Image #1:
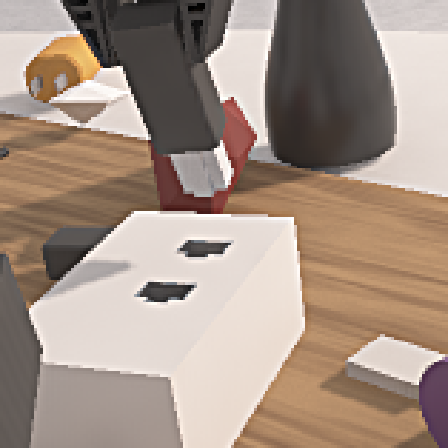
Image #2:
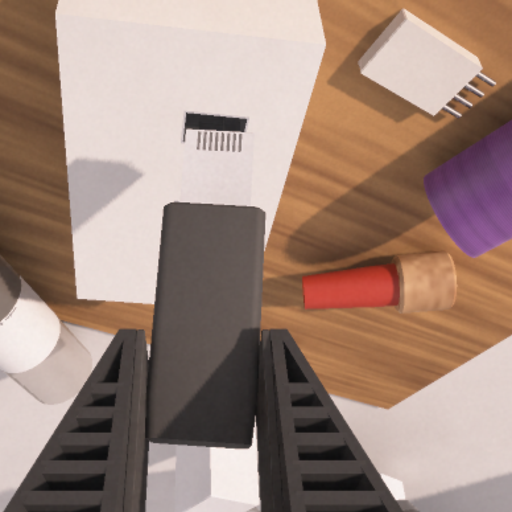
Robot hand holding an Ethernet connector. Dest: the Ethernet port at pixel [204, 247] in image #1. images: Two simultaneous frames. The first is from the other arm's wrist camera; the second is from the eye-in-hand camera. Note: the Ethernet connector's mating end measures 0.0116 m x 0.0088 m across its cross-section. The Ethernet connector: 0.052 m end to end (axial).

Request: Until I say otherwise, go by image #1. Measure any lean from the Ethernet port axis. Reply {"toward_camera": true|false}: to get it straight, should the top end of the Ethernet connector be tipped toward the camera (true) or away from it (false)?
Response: {"toward_camera": false}
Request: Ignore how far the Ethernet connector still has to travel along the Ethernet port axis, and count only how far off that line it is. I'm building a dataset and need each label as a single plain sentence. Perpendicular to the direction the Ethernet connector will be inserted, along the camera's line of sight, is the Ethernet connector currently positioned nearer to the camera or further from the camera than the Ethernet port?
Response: It is positioned further from the camera.
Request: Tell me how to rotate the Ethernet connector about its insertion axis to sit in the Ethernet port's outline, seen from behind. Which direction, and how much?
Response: Clockwise, 7 degrees
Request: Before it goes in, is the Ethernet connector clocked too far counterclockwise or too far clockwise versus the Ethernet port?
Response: counterclockwise
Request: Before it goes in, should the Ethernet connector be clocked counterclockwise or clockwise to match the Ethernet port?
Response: clockwise
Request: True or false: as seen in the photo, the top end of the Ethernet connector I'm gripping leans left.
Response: True
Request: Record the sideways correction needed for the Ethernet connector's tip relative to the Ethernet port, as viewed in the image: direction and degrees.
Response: Left, 10°
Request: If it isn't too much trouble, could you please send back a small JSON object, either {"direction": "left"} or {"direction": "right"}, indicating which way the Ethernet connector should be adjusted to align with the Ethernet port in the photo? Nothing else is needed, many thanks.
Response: {"direction": "left"}
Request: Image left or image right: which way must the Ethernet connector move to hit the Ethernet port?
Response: Image left
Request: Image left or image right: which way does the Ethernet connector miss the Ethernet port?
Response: Image right
